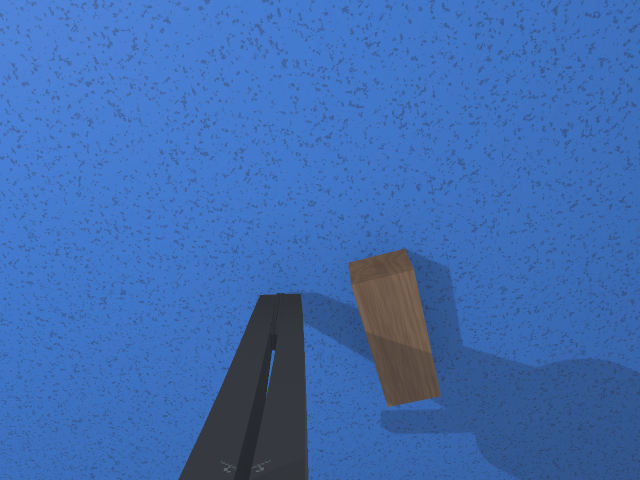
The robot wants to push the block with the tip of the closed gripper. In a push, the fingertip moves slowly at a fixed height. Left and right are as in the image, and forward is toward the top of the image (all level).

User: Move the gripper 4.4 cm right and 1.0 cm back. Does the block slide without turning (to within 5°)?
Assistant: No
